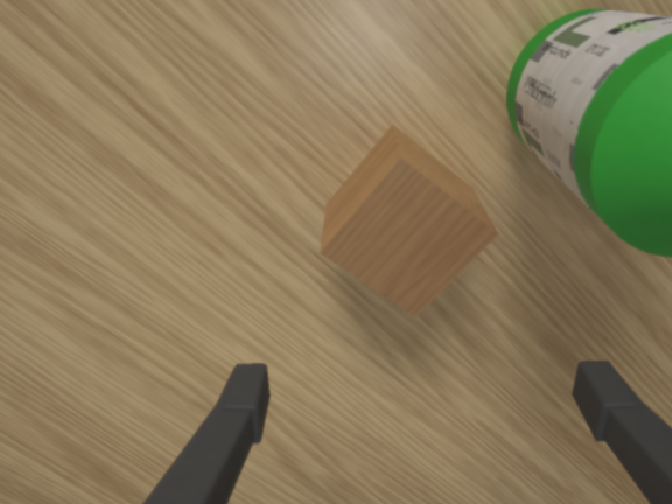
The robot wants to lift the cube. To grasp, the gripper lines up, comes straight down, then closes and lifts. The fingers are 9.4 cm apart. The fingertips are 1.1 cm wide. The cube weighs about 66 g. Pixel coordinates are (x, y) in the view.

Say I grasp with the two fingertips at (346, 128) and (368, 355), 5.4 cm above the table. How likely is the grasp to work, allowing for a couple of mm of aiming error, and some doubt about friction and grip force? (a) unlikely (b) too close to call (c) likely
a
